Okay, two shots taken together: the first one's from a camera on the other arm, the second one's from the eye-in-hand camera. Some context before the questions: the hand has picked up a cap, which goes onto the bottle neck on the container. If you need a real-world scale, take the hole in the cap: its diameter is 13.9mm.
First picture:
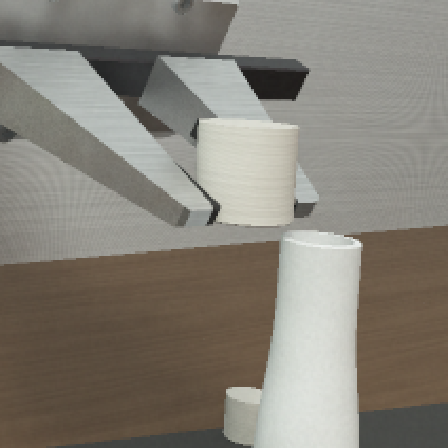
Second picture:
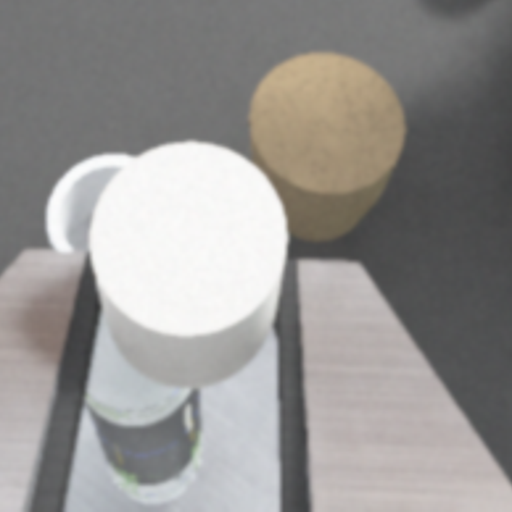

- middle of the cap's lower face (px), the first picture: (242, 217)
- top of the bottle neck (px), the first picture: (321, 238)
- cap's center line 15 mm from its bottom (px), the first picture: (247, 131)
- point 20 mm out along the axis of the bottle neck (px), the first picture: (329, 122)
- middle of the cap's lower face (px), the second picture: (190, 297)
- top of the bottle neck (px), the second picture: (109, 212)
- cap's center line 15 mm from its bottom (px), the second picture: (189, 239)
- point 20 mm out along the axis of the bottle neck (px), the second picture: (92, 124)
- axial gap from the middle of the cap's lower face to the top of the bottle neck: 2.4 mm
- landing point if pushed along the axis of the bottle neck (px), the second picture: (190, 305)
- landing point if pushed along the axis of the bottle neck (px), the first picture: (241, 231)
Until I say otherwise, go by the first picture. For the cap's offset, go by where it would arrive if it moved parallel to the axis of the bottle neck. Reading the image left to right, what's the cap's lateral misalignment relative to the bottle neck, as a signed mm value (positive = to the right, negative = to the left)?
-13.4 mm
